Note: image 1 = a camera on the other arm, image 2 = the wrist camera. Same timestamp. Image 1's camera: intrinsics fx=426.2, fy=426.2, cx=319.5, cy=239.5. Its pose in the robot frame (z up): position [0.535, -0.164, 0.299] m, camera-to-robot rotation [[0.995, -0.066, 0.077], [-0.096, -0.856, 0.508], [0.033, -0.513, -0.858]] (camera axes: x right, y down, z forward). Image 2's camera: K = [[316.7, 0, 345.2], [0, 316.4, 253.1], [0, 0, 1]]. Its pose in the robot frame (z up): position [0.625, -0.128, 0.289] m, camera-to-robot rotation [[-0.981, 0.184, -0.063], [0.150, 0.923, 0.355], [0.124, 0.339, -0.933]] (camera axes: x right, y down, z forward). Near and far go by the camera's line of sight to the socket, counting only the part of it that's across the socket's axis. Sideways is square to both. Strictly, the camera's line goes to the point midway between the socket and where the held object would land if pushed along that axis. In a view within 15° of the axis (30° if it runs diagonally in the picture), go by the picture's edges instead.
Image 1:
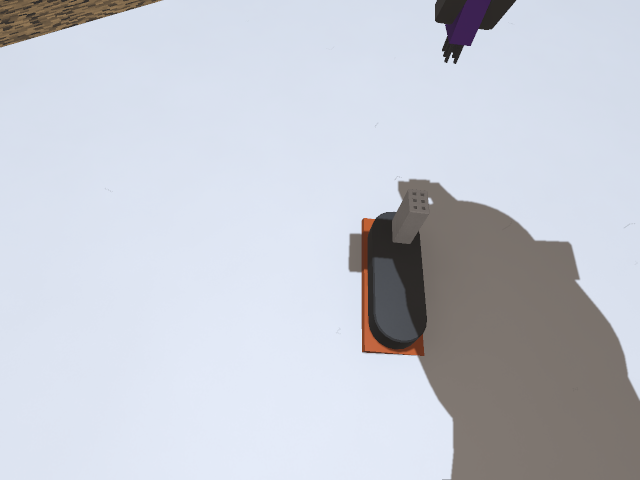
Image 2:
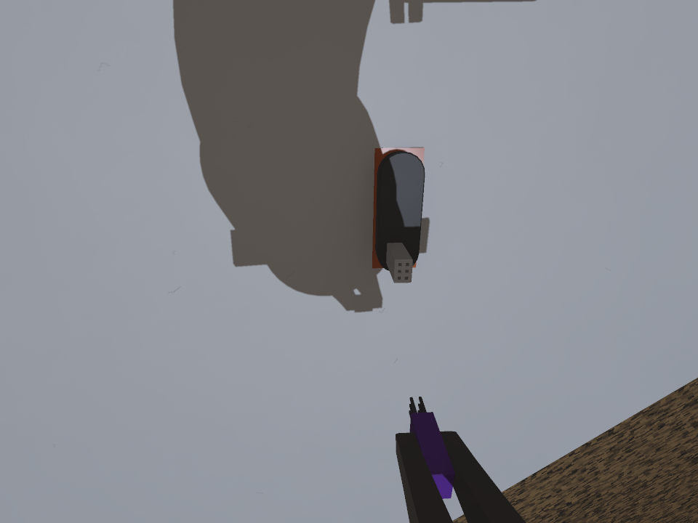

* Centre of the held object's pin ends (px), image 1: [448, 56]

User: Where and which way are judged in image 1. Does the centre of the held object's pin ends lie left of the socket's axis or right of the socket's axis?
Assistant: Left

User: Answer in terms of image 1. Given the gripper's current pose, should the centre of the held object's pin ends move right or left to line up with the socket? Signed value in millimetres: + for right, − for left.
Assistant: 15.0
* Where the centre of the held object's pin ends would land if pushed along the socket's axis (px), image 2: [397, 342]
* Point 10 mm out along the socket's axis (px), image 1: [427, 186]
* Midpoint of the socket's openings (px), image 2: [403, 271]
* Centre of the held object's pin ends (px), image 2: [415, 404]

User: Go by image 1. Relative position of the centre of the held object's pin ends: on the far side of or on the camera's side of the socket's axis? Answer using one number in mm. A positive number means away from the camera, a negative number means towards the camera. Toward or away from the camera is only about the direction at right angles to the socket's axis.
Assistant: 36.7

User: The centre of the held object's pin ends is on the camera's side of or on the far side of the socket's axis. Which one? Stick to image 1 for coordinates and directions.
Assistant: Far side
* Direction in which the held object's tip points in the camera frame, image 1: [-0.11, 0.54, 0.84]
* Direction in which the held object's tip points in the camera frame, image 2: [-0.05, -0.37, 0.93]
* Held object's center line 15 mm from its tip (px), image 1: [464, 18]
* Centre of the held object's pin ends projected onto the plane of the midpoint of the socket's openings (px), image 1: [415, 131]
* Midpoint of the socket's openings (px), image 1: [419, 200]
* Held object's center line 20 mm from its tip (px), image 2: [429, 453]

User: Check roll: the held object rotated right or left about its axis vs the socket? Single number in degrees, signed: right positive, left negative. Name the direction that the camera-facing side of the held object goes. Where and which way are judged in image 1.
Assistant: 1.0

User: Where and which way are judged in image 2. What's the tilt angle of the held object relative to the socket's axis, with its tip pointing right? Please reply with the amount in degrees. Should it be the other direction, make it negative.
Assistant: -0.5
